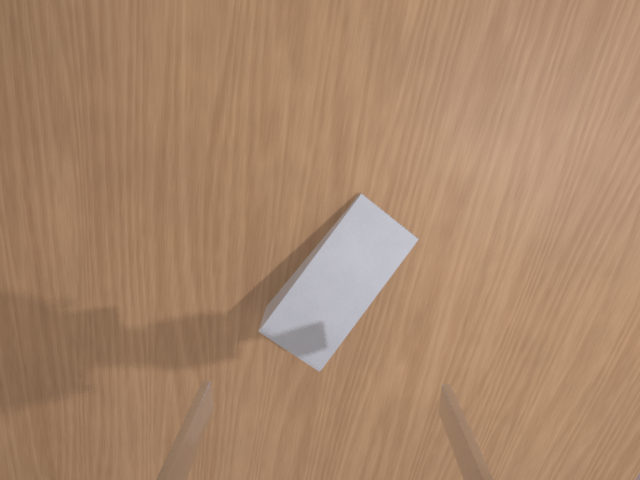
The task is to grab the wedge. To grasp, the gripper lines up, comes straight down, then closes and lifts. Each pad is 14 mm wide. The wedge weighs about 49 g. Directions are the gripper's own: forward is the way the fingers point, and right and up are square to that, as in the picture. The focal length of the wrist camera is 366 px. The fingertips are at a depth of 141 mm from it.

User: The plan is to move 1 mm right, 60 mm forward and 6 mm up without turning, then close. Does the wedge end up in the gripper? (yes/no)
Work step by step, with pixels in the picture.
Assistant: Open fingertips: (247, 304) and (410, 305)
Their height above the table: 20 mm
Way in: clear.
The fingers overlap it by 6 mm from their tips.
They meet a corner or a slope.
That's too steep for friction to hold.
Answer: no
